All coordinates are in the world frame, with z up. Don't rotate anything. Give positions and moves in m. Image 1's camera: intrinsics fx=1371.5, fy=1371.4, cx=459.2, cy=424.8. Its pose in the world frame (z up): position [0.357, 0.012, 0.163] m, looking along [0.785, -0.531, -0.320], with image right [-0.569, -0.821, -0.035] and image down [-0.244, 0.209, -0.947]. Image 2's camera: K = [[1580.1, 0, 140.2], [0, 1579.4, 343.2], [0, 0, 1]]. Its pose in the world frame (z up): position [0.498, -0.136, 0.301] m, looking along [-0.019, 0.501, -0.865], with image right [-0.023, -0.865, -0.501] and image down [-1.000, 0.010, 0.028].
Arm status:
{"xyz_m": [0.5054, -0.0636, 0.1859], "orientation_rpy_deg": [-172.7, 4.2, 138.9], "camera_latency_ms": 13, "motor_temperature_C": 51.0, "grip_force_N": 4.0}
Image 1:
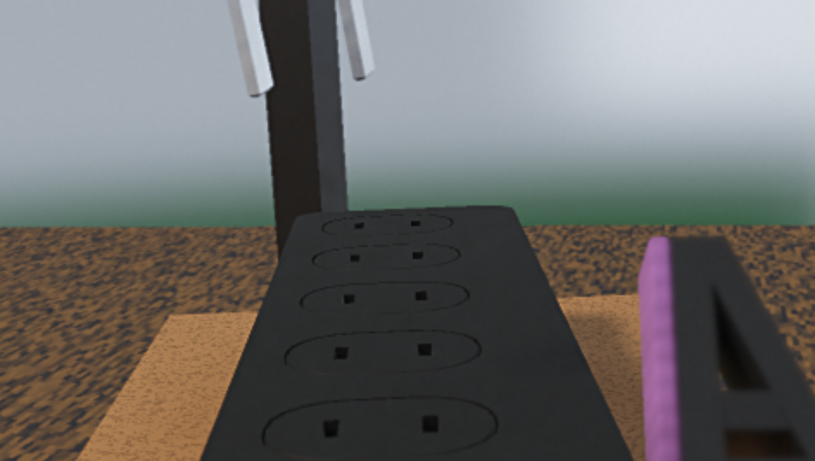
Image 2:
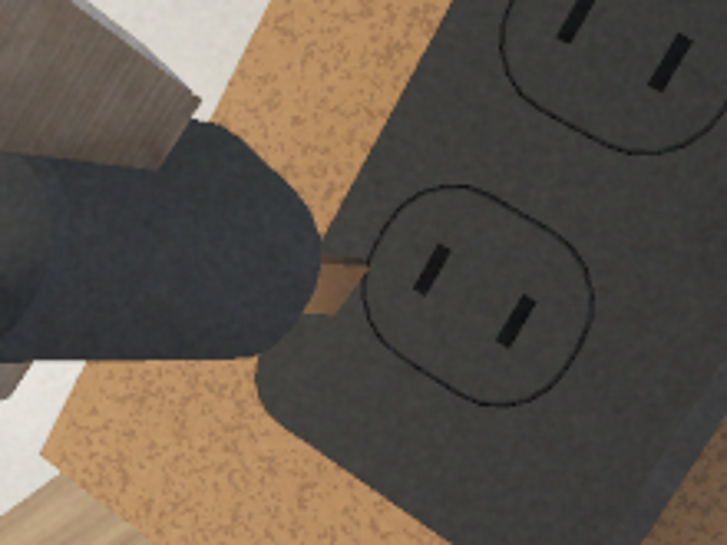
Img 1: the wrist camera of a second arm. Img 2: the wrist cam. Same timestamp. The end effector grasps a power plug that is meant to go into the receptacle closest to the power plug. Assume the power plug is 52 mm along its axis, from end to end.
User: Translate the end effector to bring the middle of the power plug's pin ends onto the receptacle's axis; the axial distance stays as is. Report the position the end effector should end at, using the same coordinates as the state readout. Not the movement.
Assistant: [0.5003, -0.0672, 0.1859]

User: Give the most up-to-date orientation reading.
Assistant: [-172.7, 4.2, 138.9]
